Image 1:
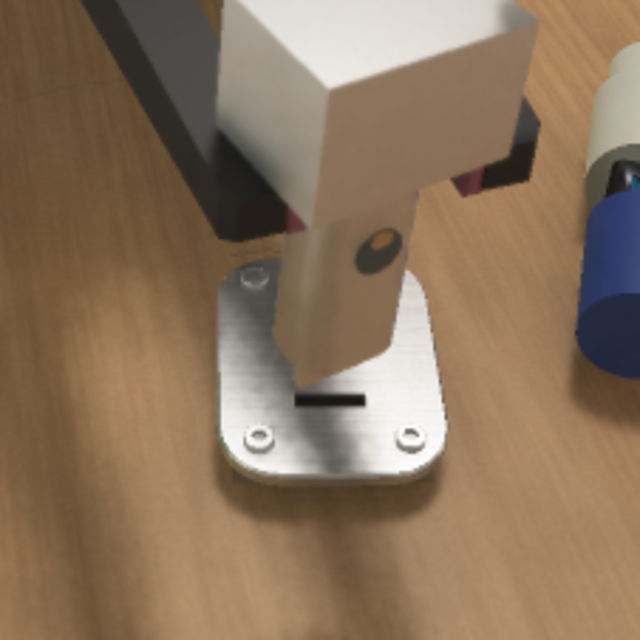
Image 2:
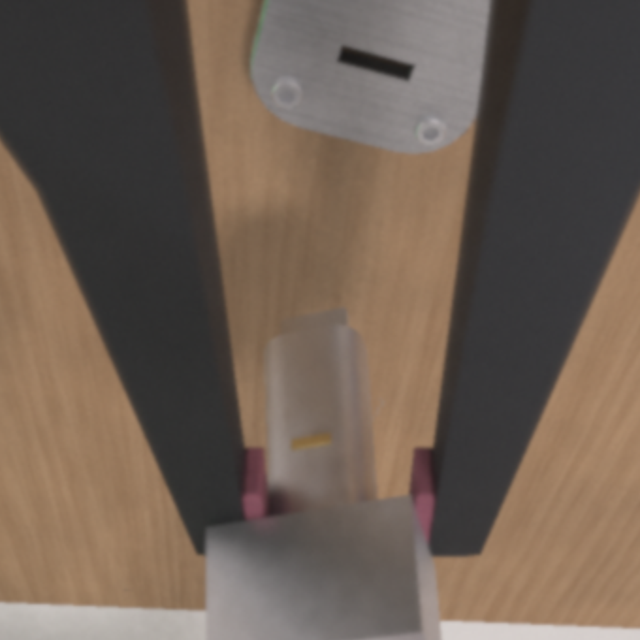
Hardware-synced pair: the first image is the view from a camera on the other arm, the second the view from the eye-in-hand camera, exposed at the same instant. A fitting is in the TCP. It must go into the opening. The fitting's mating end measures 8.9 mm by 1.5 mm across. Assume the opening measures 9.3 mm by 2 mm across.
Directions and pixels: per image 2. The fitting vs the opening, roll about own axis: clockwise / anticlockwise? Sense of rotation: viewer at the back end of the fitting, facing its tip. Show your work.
Across its tip, its midline runs from (283, 322) to (345, 310)
Matched to the opening, that would run from (283, 311) to (345, 321)
So it's rolled about 30° anticlockwise
=> Anticlockwise
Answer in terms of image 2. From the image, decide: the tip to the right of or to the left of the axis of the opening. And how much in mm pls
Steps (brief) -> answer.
Tip at (314, 316), opening at (376, 63)
Gap along the axis ≈ 26.4 mm
Pushed straight in, it lands at (316, 168)
Its miss has a component of 59.9 px to the left
Scale that way ≈ 7.46 px/mm
Offset = 59.9 / 7.46 = 8.0 mm
=> Left, 8.0 mm
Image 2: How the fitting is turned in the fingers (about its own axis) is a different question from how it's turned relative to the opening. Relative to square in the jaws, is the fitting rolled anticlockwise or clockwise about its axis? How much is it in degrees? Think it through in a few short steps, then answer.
Across its tip, its midline runs from (283, 322) to (345, 310)
Square in the fingers, that would run from (282, 317) to (346, 315)
So it's rolled about 13° anticlockwise
=> Anticlockwise, 13 degrees
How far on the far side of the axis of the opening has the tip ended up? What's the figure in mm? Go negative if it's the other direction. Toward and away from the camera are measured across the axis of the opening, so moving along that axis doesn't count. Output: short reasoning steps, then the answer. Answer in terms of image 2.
Image 2: tip at (314, 316), opening at (376, 63)
Image 1: tip at (327, 371), opening at (330, 400)
Let g be the gap along the axis, d the offset away from image 2's camera, and s the offset to the right in image 2
s ≈ -8.0 mm
In image 2 it looks 28.8 mm out along the axis: 0.61 g + 0.79 d + 0.03 s = 28.8
In image 1 it looks 3.2 mm out along the axis: 0.65 g - 0.69 d + 0.31 s = 3.2
Solving: g = 26.2 mm, d = 16.5 mm
=> 16.5
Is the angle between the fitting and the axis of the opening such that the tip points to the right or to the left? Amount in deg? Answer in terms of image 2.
Left, 3 degrees
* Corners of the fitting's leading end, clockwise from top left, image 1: (293, 380), (354, 354), (361, 362), (300, 389)
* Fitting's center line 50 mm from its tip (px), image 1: (381, 8)
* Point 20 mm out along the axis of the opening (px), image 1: (338, 297)
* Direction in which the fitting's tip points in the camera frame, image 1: [-0.07, 0.79, 0.60]
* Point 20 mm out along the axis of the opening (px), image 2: (378, 179)
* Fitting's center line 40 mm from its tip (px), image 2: (327, 591)
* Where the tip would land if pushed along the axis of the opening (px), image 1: (317, 512)
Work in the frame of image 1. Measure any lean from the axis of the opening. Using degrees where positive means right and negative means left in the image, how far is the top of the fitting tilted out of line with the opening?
3°
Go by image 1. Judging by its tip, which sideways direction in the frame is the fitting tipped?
Left
